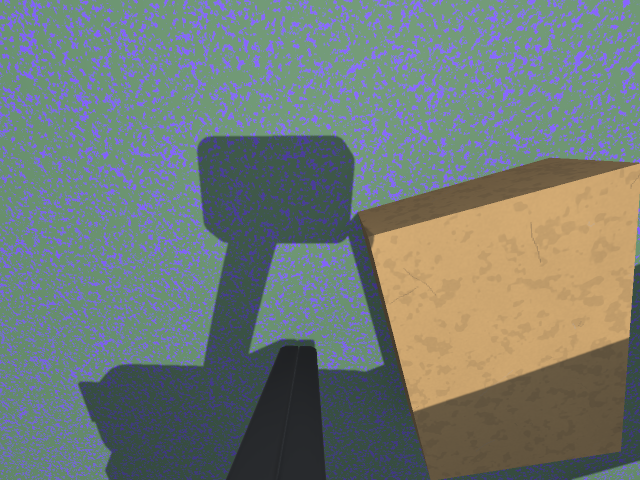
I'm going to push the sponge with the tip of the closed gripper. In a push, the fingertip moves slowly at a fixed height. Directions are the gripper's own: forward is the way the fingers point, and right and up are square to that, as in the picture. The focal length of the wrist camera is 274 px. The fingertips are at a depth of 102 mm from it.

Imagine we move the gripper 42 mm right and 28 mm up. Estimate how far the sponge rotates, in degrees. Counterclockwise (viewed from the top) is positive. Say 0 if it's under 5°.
-20

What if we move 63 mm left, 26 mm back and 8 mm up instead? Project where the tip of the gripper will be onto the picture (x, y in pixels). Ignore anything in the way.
(66, 388)
